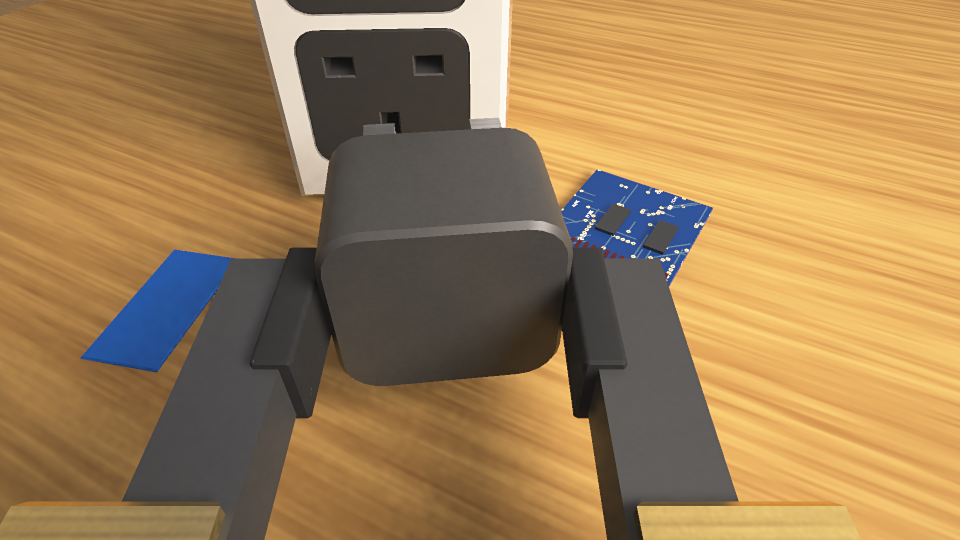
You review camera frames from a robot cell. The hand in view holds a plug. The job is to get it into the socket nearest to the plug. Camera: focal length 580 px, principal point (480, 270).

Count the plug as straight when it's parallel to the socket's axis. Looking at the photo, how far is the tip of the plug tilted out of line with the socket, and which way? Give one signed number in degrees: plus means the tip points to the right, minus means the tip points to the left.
-3°
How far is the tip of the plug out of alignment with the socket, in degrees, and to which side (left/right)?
3 degrees, left
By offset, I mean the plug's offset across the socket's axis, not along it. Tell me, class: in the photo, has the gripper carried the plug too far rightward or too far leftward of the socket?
It has carried it too far rightward.
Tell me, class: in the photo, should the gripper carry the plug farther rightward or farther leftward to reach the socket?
It should carry it farther leftward.
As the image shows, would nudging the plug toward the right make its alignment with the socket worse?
Yes
